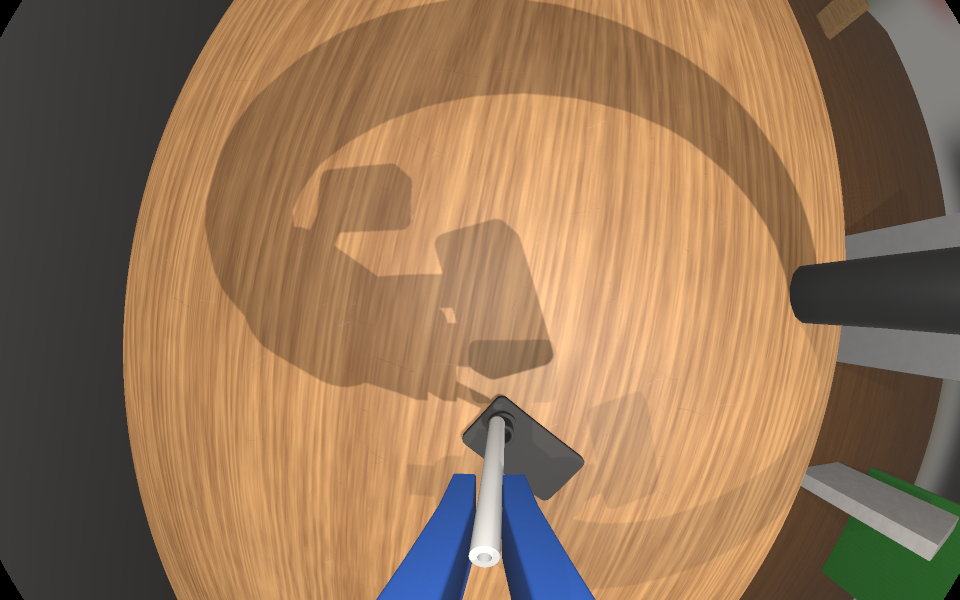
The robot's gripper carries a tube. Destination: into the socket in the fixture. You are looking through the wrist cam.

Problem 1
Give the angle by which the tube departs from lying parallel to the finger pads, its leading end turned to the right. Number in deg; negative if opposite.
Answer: 3
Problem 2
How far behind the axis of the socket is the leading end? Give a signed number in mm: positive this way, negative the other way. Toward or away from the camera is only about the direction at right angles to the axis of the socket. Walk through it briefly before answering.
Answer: Leading end at [497, 423], socket at [502, 436]
Gap along the axis ≈ 0.3 mm
Pushed straight in, it lands at [497, 423]
Its miss has a component of 13.6 px toward the viewer
Scale that way ≈ 1.8 px/mm
Offset = 13.6 / 1.8 = 7.6 mm
So: -7.6
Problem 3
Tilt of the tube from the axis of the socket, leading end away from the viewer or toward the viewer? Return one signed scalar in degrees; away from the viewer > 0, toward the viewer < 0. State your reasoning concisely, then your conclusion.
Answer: Leading end at [497, 423]
50 mm back along its center line: [493, 470]
If it were straight, that would be at [499, 468]
The difference has a component of 1.0 px away from the viewer
At about 2.34 px/mm, that's 1.0 / 2.34 = 0.4 mm
Its rear end leans asin(0.4 / 50) = 0° that way
So: 0
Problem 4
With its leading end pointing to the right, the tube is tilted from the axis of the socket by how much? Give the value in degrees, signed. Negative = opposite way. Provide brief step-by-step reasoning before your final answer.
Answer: Leading end at [497, 423]
50 mm back along its center line: [493, 470]
If it were straight, that would be at [499, 468]
The difference has a component of 6.3 px to the left
At about 2.75 px/mm, that's 6.3 / 2.75 = 2.3 mm
Its rear end leans asin(2.3 / 50) = 3° that way, so its leading end points to the right
So: 3
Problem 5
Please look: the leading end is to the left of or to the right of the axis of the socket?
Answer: Left
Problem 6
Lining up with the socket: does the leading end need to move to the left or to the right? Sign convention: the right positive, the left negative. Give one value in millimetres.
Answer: 2.3
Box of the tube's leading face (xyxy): [489, 416, 504, 430]
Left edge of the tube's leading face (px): [489, 423]
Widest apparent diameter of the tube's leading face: 15 px
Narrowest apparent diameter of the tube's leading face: 14 px
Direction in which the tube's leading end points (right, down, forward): [0.07, 0.00, 1.00]
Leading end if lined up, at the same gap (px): [502, 436]
